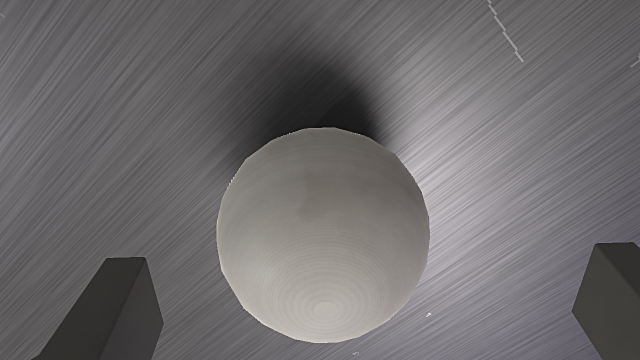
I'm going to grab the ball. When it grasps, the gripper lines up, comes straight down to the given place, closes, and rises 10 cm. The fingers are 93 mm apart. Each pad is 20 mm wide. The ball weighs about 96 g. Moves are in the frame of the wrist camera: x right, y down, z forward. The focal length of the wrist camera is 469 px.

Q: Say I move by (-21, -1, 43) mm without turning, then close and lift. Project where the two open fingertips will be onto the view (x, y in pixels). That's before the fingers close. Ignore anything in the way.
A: (135, 256) and (436, 247)

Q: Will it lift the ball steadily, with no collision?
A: Yes

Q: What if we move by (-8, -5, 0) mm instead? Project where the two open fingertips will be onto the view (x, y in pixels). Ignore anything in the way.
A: (119, 268) and (546, 255)

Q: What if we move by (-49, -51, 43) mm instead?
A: (45, 93) and (345, 84)

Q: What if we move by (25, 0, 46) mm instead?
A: (285, 257) and (579, 248)

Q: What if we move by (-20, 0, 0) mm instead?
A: (63, 292) and (490, 279)

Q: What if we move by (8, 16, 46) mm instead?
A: (231, 309) and (525, 300)
